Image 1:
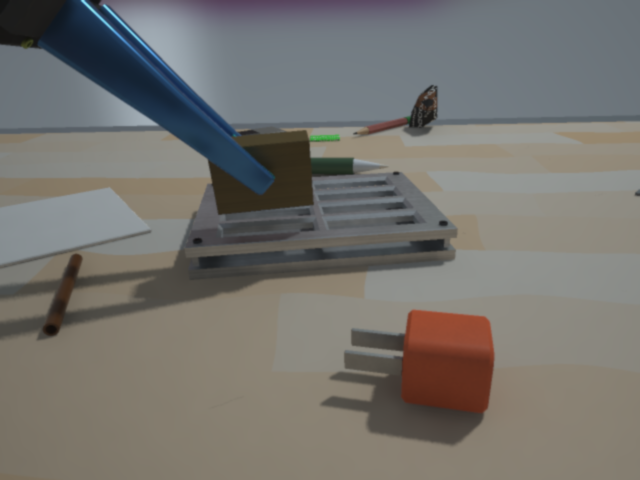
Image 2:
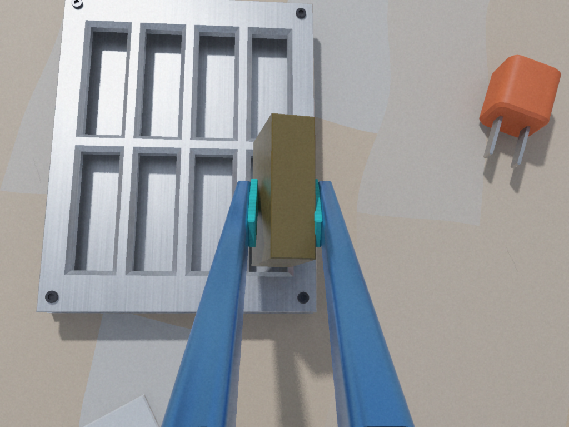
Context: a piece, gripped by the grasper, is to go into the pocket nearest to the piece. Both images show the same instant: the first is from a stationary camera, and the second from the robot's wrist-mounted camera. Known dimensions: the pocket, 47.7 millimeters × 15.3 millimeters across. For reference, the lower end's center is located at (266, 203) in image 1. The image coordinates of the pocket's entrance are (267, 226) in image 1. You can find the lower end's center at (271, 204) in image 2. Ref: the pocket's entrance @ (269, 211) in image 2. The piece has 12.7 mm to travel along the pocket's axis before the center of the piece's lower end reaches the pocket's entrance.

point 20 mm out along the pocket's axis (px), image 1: (264, 189)
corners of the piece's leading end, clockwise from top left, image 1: (220, 201), (310, 192), (313, 205), (219, 215)
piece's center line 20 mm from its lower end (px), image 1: (261, 166)
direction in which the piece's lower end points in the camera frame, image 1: [0.05, 0.84, 0.54]
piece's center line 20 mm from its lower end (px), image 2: (283, 193)
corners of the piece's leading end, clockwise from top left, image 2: (254, 143), (289, 146), (288, 266), (252, 265)
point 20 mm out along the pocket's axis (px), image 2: (272, 199)
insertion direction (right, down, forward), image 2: [-0.08, 0.21, 0.97]
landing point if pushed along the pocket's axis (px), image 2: (269, 211)
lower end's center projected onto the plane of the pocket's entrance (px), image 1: (268, 227)
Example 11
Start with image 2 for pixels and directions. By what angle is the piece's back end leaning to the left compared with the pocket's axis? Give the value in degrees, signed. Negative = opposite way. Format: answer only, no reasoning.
-9
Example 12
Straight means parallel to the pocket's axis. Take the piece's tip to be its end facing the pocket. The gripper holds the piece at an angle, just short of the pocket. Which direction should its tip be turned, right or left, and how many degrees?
Right, 9 degrees
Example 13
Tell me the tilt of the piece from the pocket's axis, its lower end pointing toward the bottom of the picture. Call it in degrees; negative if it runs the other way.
-2
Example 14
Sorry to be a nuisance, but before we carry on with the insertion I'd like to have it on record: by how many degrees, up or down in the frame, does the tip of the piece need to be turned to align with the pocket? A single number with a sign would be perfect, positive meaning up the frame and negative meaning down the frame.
-2°
